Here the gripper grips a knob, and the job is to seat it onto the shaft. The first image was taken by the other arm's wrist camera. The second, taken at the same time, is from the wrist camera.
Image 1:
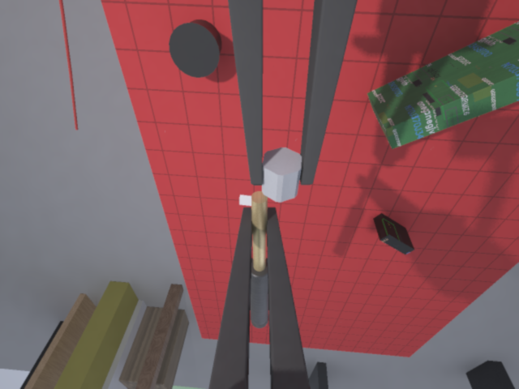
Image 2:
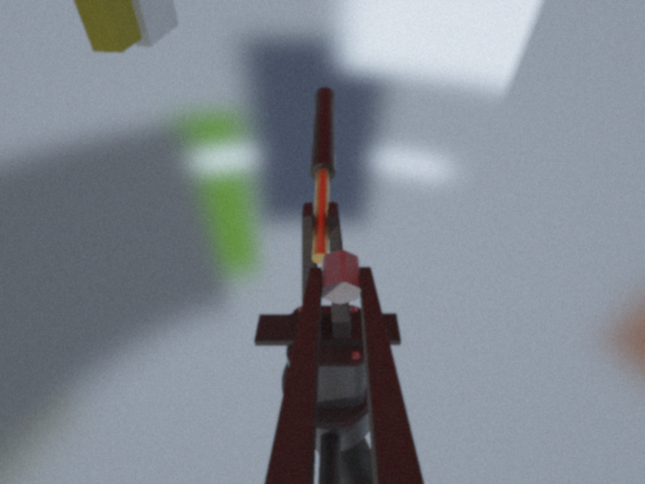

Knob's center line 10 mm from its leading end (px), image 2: [340, 281]
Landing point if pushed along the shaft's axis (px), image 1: [279, 193]
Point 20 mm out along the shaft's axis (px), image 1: [259, 161]
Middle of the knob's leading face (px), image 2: [340, 261]
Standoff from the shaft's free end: 3 mm
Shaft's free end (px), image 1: [259, 197]
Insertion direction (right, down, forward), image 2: [0.02, -0.74, 0.67]
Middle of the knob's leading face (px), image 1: [279, 188]
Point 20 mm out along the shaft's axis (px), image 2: [318, 298]
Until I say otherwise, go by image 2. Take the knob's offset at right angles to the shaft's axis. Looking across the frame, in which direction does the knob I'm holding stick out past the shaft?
To the right.
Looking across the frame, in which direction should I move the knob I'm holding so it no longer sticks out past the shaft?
To the left.
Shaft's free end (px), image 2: [319, 258]
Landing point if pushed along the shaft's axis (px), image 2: [340, 255]
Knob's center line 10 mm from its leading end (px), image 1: [281, 171]
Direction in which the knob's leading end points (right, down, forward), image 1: [0.00, 0.66, 0.76]
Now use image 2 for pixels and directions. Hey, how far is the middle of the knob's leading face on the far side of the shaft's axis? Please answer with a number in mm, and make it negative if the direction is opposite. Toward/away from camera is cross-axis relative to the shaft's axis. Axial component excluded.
-2
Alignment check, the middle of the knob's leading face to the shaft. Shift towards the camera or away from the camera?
Away
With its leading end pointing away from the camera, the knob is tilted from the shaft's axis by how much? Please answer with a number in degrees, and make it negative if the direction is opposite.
-2
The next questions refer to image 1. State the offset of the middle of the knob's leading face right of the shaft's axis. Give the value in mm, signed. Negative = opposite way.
9
